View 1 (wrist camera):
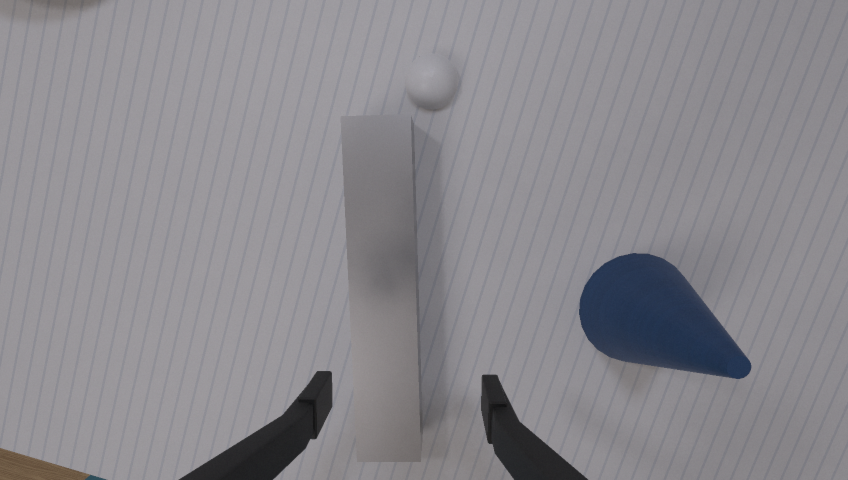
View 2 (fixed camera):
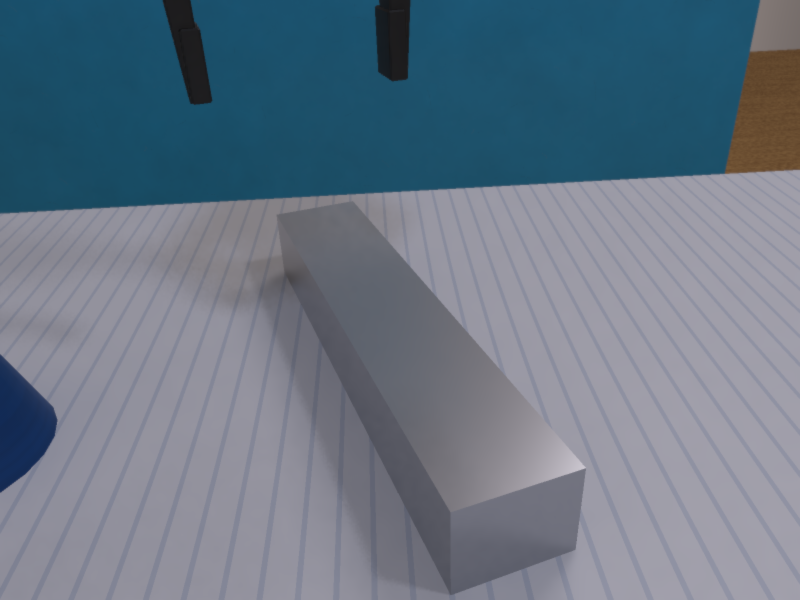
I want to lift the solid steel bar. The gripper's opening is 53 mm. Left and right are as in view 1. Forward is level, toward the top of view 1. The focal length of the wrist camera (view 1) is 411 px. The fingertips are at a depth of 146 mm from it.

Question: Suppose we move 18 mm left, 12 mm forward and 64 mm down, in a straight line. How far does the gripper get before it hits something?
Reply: All the way
